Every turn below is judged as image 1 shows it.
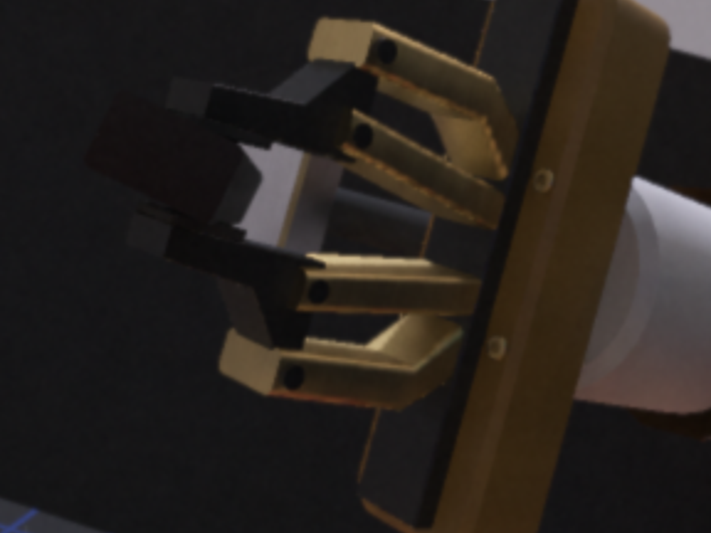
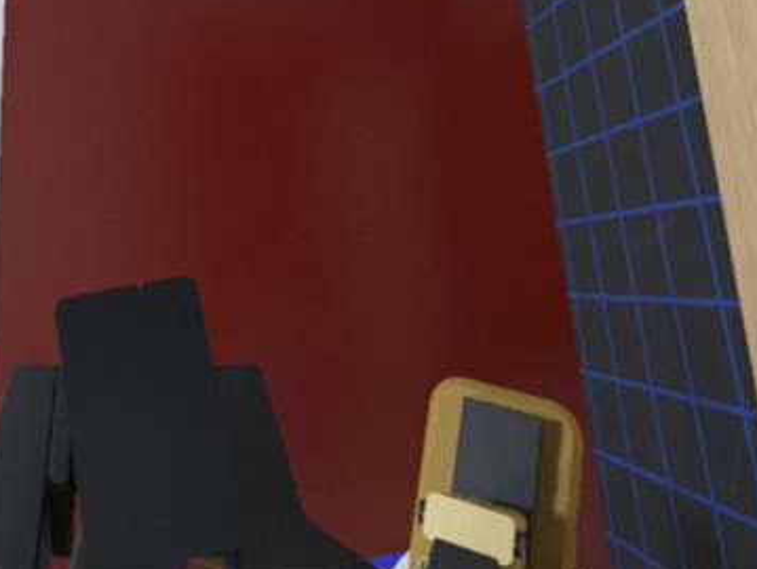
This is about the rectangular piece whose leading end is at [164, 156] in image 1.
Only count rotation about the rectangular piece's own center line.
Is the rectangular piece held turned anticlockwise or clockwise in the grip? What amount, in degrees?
10.0° clockwise
